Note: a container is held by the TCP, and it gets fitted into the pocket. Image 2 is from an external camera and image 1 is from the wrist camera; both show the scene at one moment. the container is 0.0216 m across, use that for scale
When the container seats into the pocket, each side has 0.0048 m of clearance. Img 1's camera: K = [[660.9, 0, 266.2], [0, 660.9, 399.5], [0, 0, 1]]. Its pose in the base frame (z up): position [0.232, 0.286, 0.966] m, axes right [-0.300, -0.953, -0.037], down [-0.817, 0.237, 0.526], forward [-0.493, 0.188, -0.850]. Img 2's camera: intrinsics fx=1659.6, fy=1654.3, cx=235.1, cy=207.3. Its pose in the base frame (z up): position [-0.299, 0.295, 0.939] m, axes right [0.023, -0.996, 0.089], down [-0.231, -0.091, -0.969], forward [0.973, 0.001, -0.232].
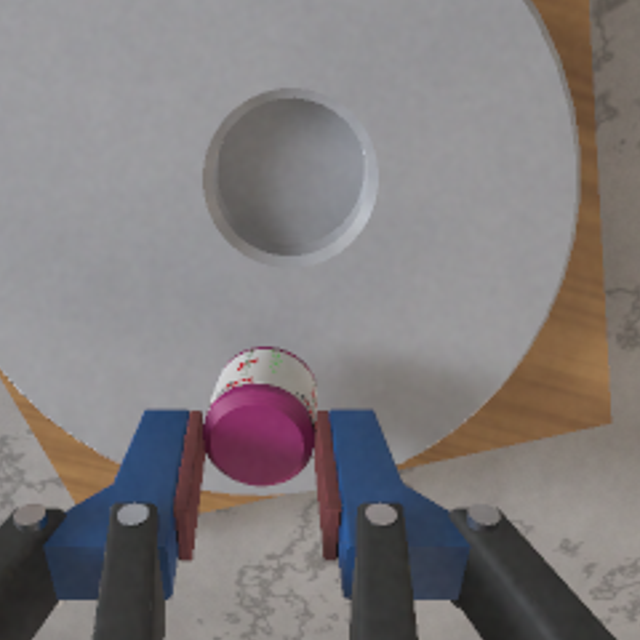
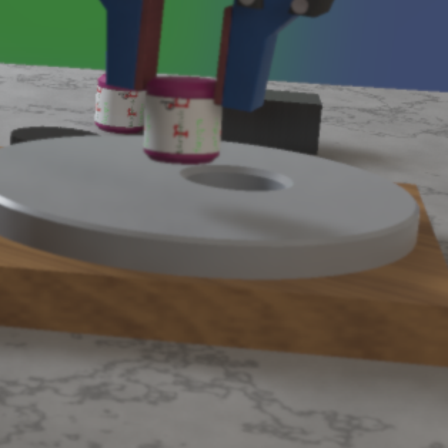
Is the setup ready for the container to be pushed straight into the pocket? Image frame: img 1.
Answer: Not yet. Swing the container's back end 3° to the right and 3° away from the viewer, pivoting on its leading end. Shift the container 41 mm toward the viewer. Then slide it straight in.
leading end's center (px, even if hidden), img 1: (268, 388)
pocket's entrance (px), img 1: (290, 184)
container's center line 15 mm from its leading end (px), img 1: (261, 423)
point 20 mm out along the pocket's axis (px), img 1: (289, 212)
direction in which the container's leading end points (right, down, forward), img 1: [0.09, -0.48, 0.87]
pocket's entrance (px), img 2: (236, 177)
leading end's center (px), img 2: (181, 160)
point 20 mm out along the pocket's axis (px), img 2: (242, 114)
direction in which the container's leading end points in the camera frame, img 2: [-0.05, 0.98, 0.17]
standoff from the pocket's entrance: 12 mm
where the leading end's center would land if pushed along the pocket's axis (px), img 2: (177, 200)
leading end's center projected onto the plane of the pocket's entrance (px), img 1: (269, 362)

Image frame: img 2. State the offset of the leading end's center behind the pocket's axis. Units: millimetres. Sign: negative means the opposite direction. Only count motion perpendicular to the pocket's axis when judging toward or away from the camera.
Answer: -37

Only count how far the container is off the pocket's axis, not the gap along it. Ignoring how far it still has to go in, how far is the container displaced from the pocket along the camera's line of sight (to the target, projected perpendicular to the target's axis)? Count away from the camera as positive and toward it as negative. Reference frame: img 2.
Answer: -37 mm
